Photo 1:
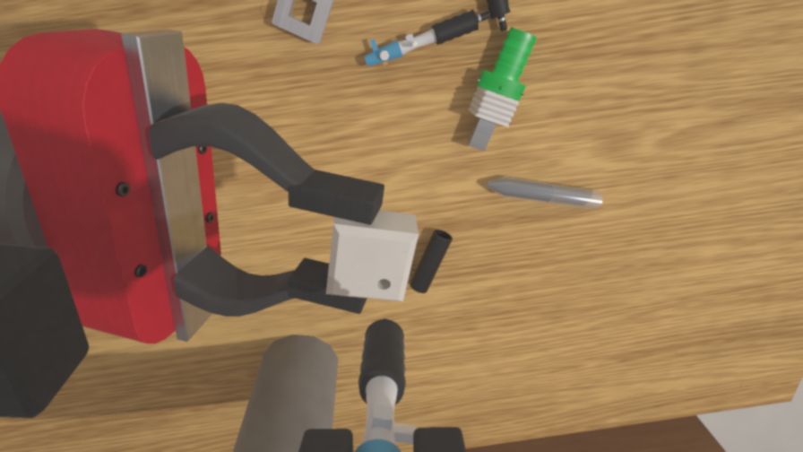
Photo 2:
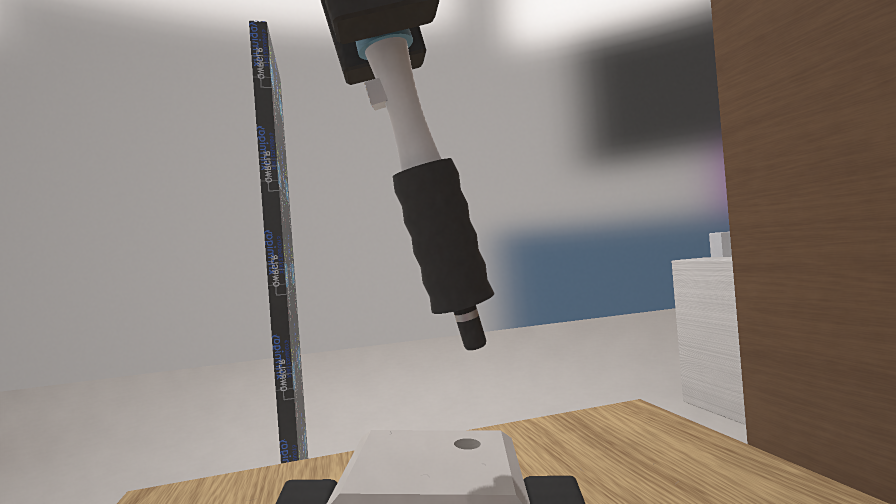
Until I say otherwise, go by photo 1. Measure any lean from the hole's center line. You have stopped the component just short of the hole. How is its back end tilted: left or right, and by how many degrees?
Left, 2.1°
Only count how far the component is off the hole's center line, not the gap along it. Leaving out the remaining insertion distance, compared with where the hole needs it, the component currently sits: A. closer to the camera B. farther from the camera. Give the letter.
B
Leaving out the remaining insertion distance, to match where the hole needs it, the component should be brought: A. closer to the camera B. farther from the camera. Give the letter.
A
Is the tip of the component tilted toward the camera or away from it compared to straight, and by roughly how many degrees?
Away from the camera, 17.0°
